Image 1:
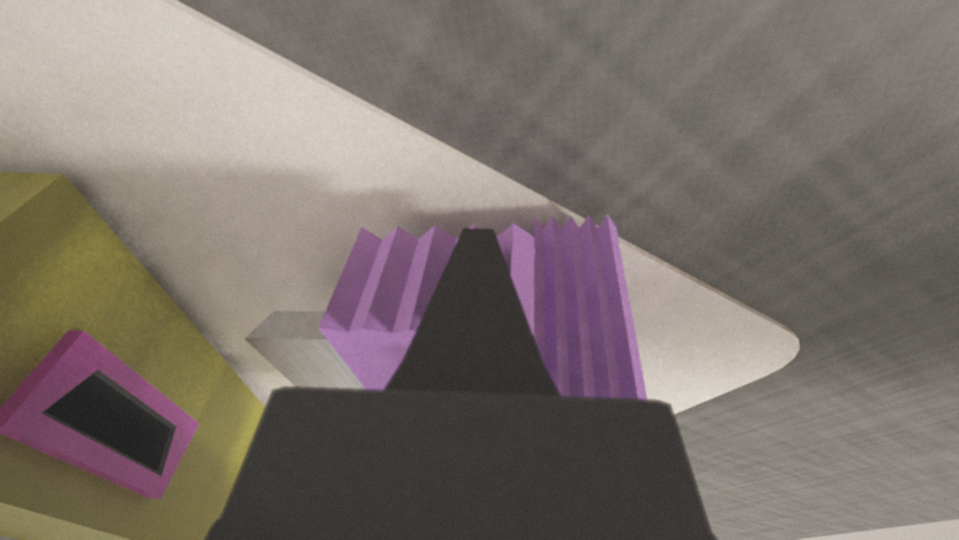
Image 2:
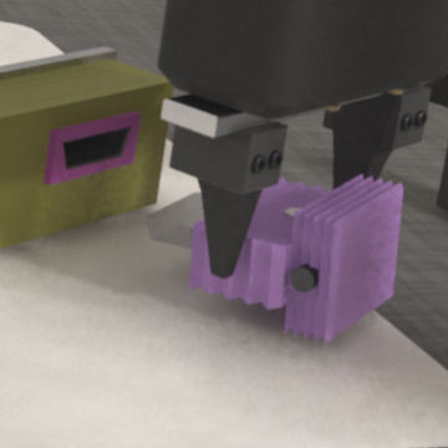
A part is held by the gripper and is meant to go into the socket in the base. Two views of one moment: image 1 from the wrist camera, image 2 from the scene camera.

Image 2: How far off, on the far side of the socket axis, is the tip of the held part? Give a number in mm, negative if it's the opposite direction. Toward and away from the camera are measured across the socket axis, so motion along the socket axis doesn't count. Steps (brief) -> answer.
Image 2: tip at [169, 215], socket at [96, 148]
Image 1: tip at [291, 360], socket at [127, 424]
Let g be the gap along the axis, d the offset away from image 2's camera, and s the offset downward in image 2
s ≈ 11.1 mm
In image 2 it looks 28.2 mm out along the axis: 0.81 g + 0.58 d - 0.01 s = 28.2
In image 1 it looks 23.4 mm out along the axis: 0.78 g - 0.46 d + 0.42 s = 23.4
Solving: g = 29.0 mm, d = 8.4 mm
Answer: 8.4
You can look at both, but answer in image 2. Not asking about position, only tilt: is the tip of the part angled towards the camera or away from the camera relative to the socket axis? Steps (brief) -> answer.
Tip at [169, 215]
50 mm back along its center line: [318, 250]
If it were straight, that would be at [304, 268]
The difference has a component of 8.5 px away from the camera
At about 1.65 px/mm, that's 8.5 / 1.65 = 5.2 mm
Its back end leans asin(5.2 / 50) = 6° that way, so its tip points towards the camera
Answer: towards
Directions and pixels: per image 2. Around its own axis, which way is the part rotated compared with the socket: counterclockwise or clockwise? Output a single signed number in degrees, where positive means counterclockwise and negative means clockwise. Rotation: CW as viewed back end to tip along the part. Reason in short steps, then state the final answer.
Across its tip, its midline runs from [169, 227] to [170, 204]
Matched to the socket, that would run from [168, 227] to [170, 204]
So it's rolled about 2° counterclockwise
Answer: 2
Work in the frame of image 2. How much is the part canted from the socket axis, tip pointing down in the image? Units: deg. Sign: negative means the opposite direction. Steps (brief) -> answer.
Tip at [169, 215]
50 mm back along its center line: [318, 250]
If it were straight, that would be at [304, 268]
The difference has a component of 21.9 px up in the image
At about 3.43 px/mm, that's 21.9 / 3.43 = 6.4 mm
Its back end leans asin(6.4 / 50) = 7° that way, so its tip points down in the image
Answer: 7
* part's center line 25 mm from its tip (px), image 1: [403, 364]
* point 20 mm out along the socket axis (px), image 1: [228, 428]
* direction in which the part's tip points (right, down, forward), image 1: [-0.99, 0.00, 0.15]
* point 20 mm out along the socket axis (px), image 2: [146, 167]
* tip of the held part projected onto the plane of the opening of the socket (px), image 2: [97, 187]
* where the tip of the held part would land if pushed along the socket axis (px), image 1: [156, 355]
